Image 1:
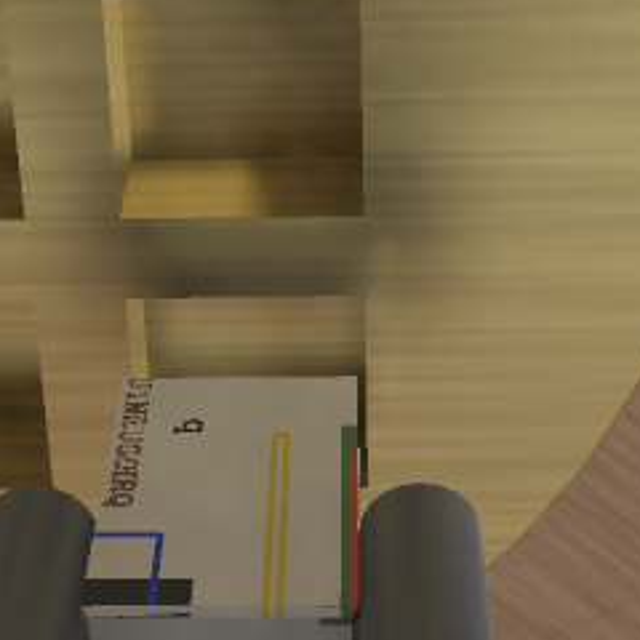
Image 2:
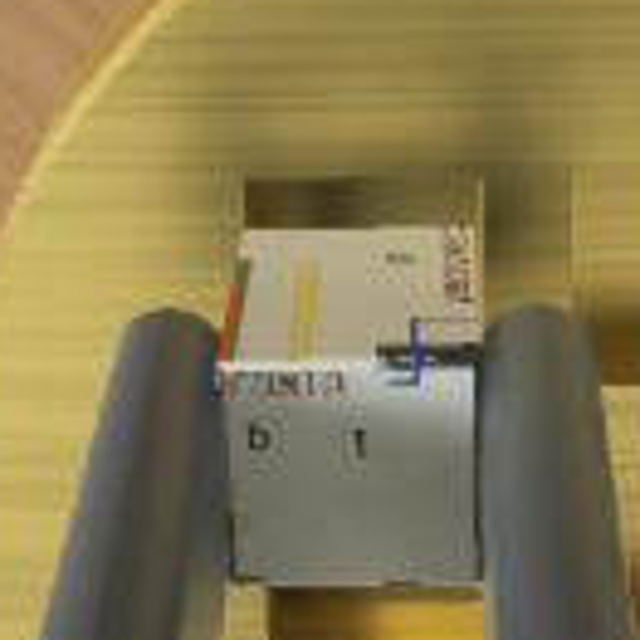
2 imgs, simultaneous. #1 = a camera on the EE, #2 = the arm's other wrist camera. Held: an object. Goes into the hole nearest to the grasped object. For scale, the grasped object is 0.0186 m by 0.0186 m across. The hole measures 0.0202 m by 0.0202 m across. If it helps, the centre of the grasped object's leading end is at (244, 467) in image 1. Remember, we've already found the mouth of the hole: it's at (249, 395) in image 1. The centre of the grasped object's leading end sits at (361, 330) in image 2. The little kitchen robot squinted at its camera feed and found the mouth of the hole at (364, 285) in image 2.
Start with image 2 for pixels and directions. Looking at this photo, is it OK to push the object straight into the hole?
Yes. It's lined up and straight, so push it straight in.
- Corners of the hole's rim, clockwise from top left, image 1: (125, 298), (364, 296), (367, 487), (141, 488)
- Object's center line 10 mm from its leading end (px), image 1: (237, 553)
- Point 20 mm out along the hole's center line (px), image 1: (237, 558)
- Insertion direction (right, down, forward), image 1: [0.02, -0.41, 0.91]
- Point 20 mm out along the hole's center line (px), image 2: (357, 386)
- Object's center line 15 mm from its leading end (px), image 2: (356, 411)
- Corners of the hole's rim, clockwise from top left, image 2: (242, 178), (479, 175), (482, 388), (253, 391)
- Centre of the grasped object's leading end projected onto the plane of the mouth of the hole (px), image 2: (364, 285)
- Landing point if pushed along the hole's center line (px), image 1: (249, 395)
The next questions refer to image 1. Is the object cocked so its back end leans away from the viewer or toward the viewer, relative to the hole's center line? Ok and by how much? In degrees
0°
